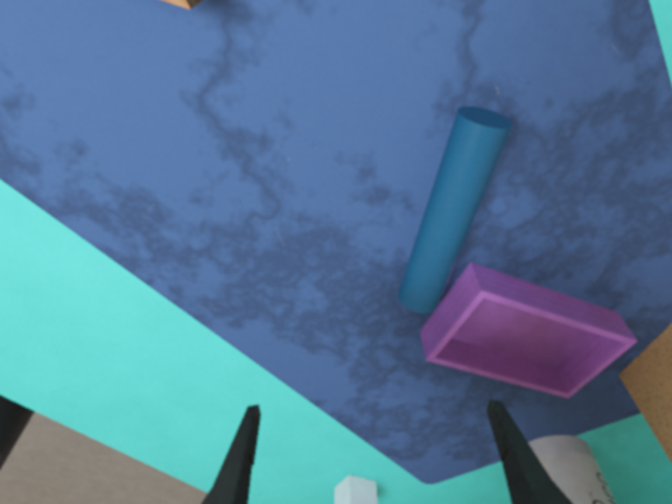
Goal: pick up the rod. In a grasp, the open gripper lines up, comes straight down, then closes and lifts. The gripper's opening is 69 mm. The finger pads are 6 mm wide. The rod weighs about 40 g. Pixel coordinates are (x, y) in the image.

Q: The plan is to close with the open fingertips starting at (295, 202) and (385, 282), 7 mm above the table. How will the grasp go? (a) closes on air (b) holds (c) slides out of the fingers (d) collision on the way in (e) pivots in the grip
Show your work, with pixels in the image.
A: Way in: clear.
Between the pads: nothing. They close 10 mm to the side of it.
Answer: a
